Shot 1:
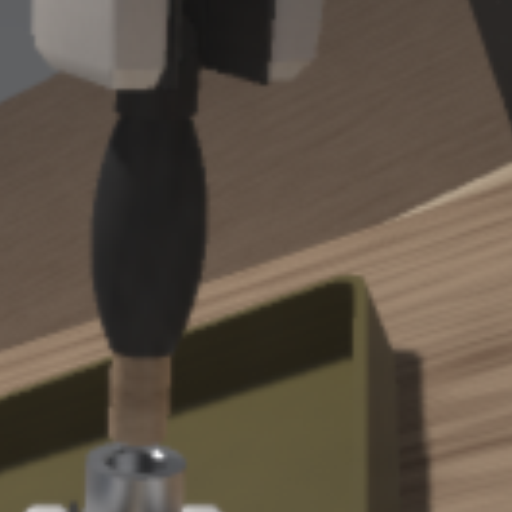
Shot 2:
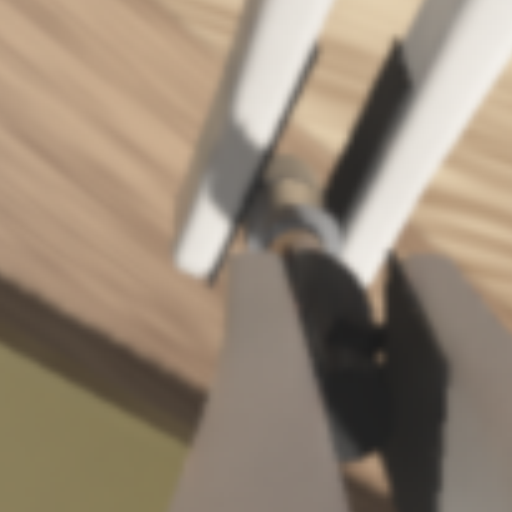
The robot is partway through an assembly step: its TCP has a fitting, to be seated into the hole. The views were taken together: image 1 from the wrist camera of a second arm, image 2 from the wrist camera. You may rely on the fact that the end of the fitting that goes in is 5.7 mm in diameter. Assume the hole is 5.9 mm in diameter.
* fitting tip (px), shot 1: (137,435)
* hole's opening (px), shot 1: (136,460)
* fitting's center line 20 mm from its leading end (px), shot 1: (148,234)
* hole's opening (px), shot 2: (294,249)
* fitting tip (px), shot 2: (297,256)
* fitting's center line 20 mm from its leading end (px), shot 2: (315,316)
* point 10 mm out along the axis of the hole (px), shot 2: (303,277)
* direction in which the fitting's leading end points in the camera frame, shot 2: [0.02, -0.29, 0.96]
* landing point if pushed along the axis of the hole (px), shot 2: (294,249)
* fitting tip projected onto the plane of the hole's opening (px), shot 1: (135,460)
